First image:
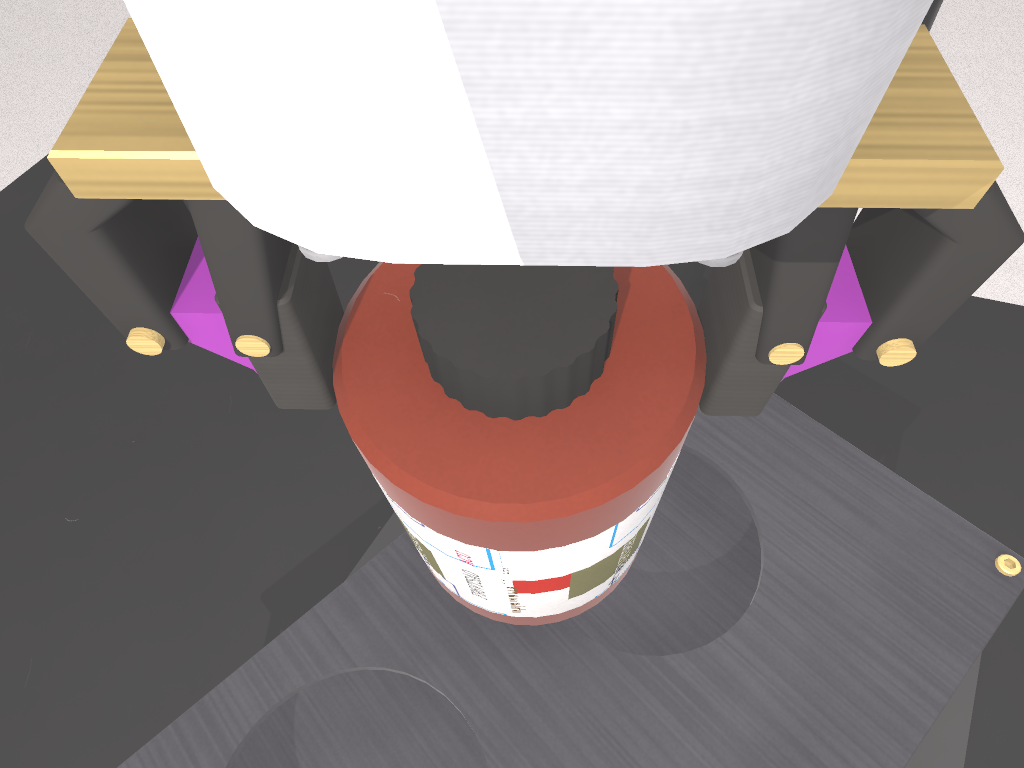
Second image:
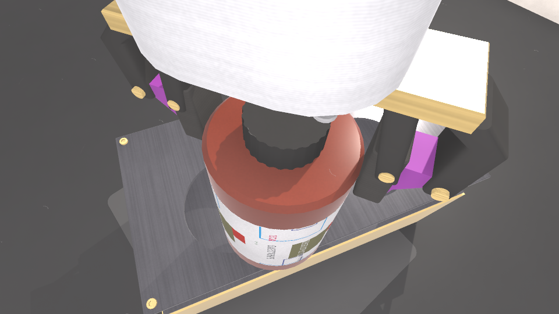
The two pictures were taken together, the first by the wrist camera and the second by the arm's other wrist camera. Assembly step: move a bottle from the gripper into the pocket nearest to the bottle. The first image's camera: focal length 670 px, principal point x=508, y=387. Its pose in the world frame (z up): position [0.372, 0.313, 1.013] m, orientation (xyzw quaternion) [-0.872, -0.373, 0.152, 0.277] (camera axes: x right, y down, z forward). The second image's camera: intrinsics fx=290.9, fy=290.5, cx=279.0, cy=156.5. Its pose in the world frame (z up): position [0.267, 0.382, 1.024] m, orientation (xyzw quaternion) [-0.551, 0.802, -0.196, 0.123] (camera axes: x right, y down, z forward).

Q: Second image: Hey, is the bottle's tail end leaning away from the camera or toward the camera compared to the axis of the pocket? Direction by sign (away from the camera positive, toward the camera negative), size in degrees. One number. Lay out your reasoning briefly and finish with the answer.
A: Leading end at x=274, y=218
50 mm back along its center line: x=279, y=178
If it were straight, that would be at x=275, y=190
The difference has a component of 11.1 px away from the camera
At about 2.07 px/mm, that's 11.1 / 2.07 = 5.4 mm
Its tail end leans asin(5.4 / 50) = 6° that way, so its leading end points toward the camera
Final answer: 6
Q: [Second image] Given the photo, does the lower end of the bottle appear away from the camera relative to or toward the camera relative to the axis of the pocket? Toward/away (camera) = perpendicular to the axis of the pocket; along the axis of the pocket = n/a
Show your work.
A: The second image: leading end at x=274, y=218, pocket at x=233, y=201
The first image: leading end at x=528, y=508, pocket at x=641, y=533
Let g be the gap along the axis, d the offset away from the second image's camera, and s the offset to the right in the second image
s ≈ 22.9 mm
In the second image it looks -19.0 mm out along the axis: 0.33 g + 0.93 d - 0.17 s = -19.0
In the first image it looks -1.6 mm out along the axis: 0.43 g - 0.53 d - 0.73 s = -1.6
Solving: g = 10.5 mm, d = -20.0 mm
Final answer: toward
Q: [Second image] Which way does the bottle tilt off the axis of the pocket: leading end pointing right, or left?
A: left
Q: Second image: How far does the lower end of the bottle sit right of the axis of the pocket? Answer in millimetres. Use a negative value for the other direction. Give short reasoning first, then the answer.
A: Leading end at x=274, y=218, pocket at x=233, y=201
Gap along the axis ≈ 10.4 mm
Pushed straight in, it lands at x=274, y=223
Its miss has a component of 35.9 px right
Scale that way ≈ 1.57 px/mm
Offset = 35.9 / 1.57 = 22.9 mm
Final answer: 22.9
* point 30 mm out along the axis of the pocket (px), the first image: x=653, y=480
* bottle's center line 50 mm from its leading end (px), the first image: x=522, y=425
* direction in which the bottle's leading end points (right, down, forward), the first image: [0.05, 0.49, 0.87]
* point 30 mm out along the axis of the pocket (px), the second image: x=226, y=185
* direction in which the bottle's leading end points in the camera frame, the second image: [-0.06, 0.55, 0.83]
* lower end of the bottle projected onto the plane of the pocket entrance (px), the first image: x=530, y=525
